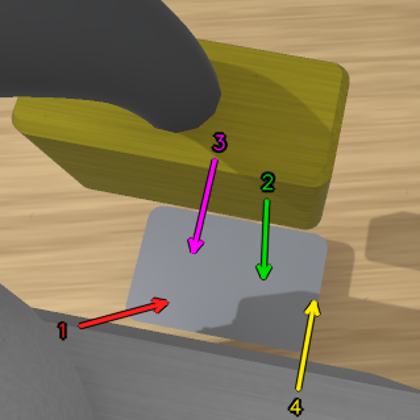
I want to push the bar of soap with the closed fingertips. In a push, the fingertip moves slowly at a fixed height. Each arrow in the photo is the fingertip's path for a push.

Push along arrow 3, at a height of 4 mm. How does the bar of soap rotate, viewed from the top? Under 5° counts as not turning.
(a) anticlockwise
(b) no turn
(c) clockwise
a
